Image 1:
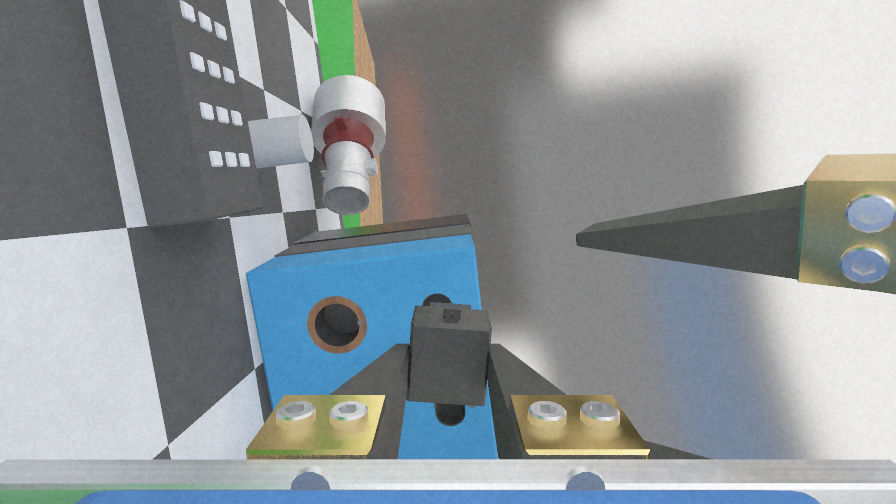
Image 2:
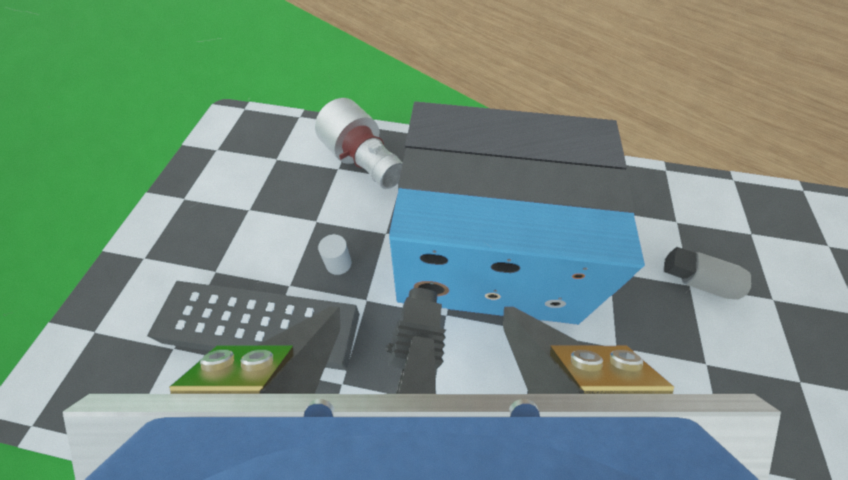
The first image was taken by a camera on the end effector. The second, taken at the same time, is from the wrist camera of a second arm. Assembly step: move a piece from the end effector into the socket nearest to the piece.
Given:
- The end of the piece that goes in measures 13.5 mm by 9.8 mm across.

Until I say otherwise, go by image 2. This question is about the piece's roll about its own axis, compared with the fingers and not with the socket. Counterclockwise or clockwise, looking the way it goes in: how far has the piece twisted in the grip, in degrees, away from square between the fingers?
clockwise, 4 degrees
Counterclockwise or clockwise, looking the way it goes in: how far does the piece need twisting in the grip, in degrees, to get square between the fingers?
counterclockwise, 4 degrees
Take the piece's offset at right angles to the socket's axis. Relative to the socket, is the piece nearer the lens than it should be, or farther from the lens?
Nearer
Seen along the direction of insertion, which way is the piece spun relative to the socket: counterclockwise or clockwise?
It's spun clockwise.
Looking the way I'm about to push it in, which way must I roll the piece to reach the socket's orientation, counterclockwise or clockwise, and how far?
Counterclockwise, 11°.
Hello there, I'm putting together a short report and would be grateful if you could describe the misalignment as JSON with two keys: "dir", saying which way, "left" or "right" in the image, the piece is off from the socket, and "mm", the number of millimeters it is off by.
{"dir": "left", "mm": 3}
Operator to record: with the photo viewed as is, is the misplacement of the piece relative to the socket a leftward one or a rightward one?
Leftward
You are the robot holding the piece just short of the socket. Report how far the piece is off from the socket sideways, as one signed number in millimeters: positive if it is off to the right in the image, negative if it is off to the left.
-3 mm
